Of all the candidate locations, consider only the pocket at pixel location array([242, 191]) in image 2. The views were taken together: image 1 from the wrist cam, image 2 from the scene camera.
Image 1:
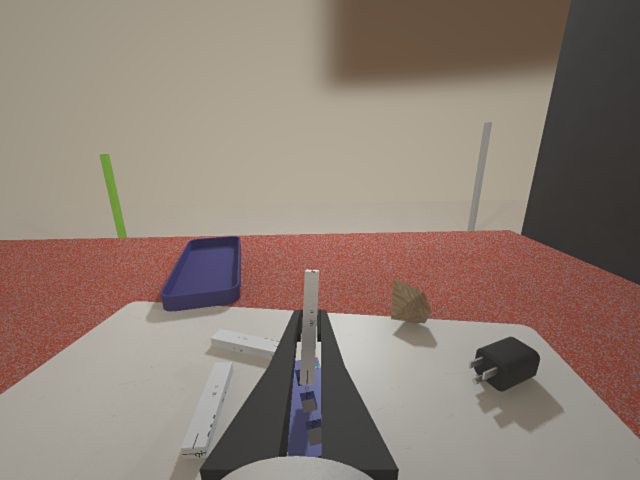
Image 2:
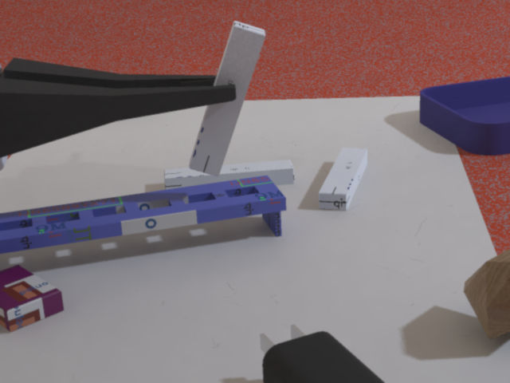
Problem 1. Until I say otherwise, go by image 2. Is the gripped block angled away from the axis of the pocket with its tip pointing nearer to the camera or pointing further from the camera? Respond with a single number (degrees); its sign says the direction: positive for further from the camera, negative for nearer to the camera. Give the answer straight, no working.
3

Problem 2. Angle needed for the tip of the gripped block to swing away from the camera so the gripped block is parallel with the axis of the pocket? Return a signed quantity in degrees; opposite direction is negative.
-3

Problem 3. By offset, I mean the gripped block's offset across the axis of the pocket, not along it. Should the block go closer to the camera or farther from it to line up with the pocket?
Farther

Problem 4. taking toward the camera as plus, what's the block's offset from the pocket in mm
+3.8 mm

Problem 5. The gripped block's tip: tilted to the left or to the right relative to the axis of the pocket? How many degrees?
21° left

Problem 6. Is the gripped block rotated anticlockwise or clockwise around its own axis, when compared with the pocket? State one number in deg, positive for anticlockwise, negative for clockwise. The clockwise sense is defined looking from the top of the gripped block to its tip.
-13

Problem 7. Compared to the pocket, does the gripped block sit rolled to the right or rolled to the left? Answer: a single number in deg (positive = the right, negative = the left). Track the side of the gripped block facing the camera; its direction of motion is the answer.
-13
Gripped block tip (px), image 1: x=307, y=380
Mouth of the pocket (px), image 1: x=303, y=376
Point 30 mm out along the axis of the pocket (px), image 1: x=302, y=343
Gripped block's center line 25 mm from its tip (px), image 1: x=308, y=343
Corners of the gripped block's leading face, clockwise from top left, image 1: x=301, y=375, x=313, y=375, x=313, y=385, x=300, y=384
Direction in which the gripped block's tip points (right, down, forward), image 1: [-0.04, 1.00, -0.06]
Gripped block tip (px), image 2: x=203, y=169
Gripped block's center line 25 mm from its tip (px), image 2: x=218, y=124
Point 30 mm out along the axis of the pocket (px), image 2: x=238, y=135
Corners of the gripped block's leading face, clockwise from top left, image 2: x=190, y=162, x=217, y=169, x=217, y=176, x=189, y=168
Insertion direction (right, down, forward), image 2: [0.05, 0.93, 0.37]
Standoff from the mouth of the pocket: 0.0148 m
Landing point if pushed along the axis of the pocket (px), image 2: x=205, y=196
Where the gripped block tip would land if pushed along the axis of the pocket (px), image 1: x=307, y=396

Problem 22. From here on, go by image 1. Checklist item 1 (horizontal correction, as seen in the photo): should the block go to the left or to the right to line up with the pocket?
Left

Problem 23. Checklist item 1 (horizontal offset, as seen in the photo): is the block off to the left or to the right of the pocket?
Right
